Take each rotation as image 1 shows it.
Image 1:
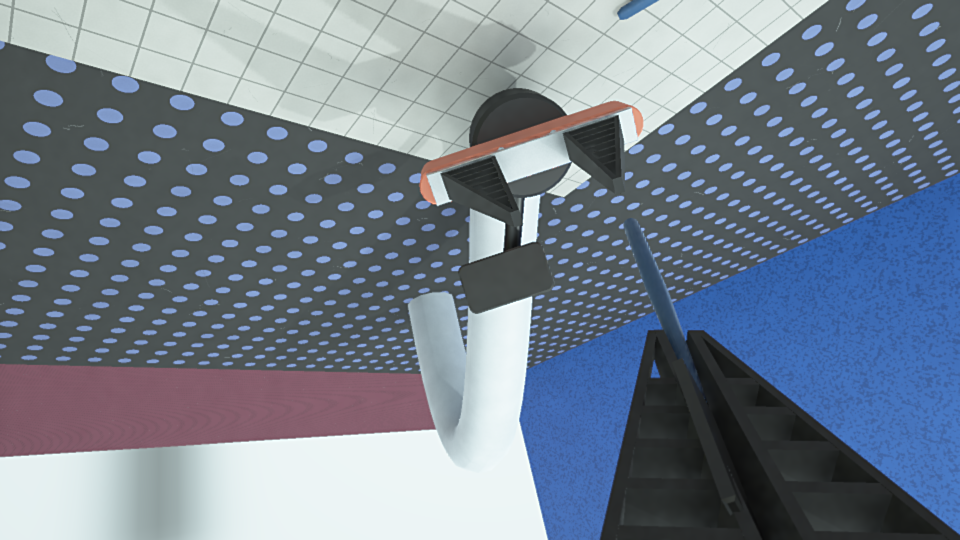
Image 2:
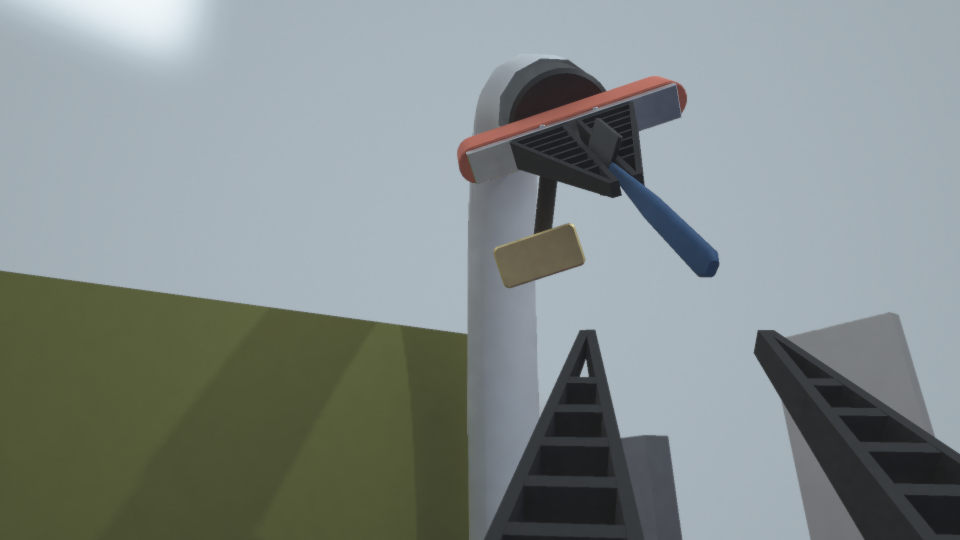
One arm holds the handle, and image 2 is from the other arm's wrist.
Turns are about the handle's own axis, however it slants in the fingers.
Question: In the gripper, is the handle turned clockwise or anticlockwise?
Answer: anticlockwise
